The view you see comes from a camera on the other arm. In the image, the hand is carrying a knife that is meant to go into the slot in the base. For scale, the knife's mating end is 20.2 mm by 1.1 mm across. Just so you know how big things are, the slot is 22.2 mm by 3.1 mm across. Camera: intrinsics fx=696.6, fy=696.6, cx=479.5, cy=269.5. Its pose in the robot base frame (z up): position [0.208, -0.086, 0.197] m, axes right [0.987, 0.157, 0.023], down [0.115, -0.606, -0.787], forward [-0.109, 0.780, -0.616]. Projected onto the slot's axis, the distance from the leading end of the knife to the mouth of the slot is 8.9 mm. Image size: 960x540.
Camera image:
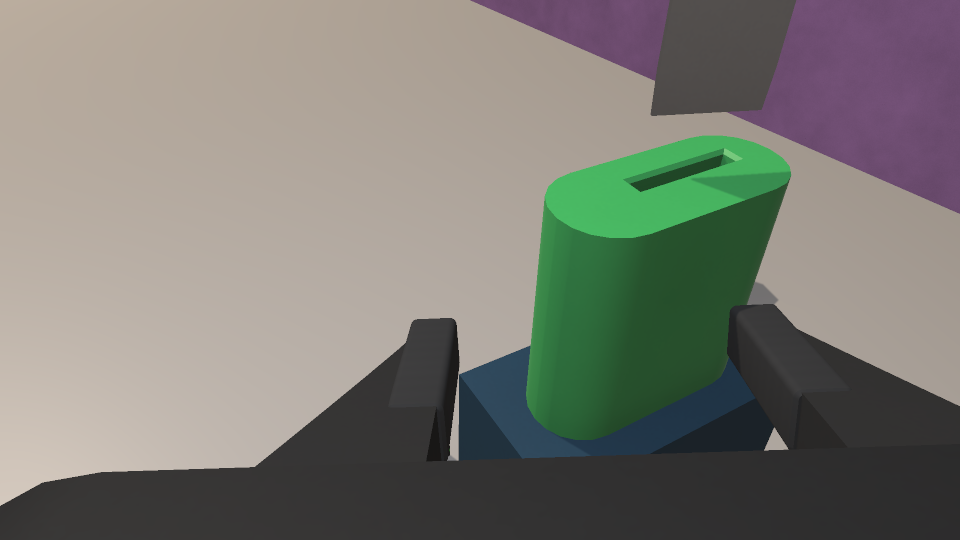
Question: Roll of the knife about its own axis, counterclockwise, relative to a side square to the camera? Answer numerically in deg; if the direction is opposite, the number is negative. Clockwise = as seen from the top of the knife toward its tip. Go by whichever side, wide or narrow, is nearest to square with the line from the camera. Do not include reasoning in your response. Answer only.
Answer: 29
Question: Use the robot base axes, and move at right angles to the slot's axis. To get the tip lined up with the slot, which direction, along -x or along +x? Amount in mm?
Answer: 2.1 mm -x
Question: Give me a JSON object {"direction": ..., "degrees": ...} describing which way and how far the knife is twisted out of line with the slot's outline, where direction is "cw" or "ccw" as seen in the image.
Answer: {"direction": "cw", "degrees": 21}
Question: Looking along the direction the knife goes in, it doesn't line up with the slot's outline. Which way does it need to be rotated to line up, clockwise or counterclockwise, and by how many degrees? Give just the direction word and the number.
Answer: counterclockwise 21
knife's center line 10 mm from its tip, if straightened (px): (720, 54)
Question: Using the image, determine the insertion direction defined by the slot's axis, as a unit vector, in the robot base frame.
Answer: [0.00, 0.00, -1.00]
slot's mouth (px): (684, 168)
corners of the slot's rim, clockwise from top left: (628, 180), (724, 150), (737, 158), (641, 188)
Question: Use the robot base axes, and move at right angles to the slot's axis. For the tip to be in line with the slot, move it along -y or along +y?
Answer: -y
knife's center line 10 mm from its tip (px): (720, 54)
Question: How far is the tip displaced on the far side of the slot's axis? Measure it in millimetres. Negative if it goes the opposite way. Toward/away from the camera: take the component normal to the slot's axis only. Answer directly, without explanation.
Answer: 4.3
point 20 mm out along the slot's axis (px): (711, 55)
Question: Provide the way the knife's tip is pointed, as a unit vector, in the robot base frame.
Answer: [0.00, 0.00, -1.00]
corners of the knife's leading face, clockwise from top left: (650, 114), (760, 108), (761, 110), (651, 116)
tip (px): (706, 112)
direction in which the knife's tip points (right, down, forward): [-0.02, 0.79, 0.62]
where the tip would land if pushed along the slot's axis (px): (695, 159)
